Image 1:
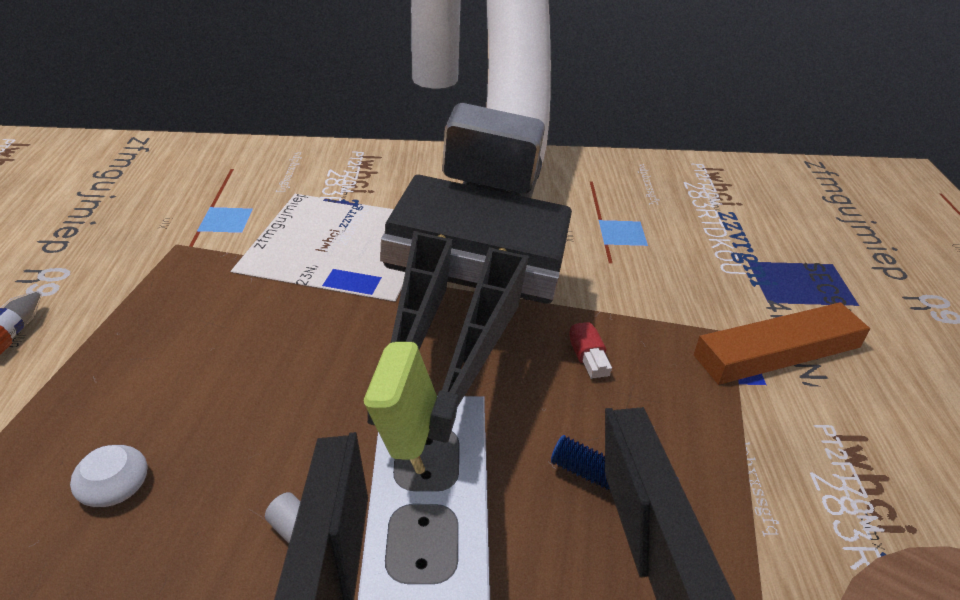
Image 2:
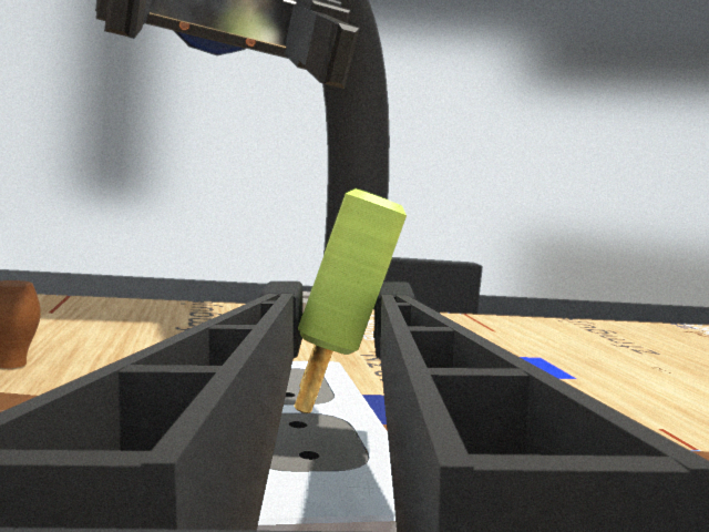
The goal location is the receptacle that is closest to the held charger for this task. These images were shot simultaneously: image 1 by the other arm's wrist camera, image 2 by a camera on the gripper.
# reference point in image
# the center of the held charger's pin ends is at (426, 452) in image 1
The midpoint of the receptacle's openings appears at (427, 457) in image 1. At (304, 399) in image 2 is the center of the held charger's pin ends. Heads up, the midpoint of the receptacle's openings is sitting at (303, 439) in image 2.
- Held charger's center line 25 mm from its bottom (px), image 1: (410, 415)
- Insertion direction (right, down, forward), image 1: [-0.04, 0.77, 0.64]
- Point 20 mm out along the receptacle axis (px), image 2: (309, 360)
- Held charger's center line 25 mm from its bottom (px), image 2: (337, 305)
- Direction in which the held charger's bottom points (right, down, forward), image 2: [-0.34, 0.94, 0.06]
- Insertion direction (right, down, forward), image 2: [-0.09, 0.99, 0.13]
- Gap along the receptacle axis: 8.7 mm
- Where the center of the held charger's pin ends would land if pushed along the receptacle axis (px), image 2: (301, 433)
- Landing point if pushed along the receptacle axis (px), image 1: (426, 464)

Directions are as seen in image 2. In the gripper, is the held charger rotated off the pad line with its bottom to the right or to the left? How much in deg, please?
19° left

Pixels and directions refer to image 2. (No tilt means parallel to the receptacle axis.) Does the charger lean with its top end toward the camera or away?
away

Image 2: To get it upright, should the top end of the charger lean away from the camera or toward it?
toward

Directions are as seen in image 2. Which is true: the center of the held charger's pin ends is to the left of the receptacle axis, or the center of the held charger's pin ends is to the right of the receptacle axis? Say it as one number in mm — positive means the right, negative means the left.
-0.5

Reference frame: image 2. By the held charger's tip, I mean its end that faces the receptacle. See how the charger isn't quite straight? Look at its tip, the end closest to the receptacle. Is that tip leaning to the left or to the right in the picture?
Left

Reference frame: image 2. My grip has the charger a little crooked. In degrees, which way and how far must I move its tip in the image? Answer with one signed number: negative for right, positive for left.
-15°

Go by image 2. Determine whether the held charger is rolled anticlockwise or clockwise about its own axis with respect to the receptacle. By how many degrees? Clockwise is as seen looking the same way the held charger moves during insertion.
12° clockwise

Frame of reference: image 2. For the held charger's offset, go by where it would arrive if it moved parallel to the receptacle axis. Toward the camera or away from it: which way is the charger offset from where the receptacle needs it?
Away

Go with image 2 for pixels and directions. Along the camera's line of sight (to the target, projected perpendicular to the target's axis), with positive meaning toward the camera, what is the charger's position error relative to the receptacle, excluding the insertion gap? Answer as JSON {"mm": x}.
{"mm": -3.8}

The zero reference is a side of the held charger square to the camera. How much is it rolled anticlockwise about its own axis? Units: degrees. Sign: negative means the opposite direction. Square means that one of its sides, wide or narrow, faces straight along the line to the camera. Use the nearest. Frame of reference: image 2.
+2
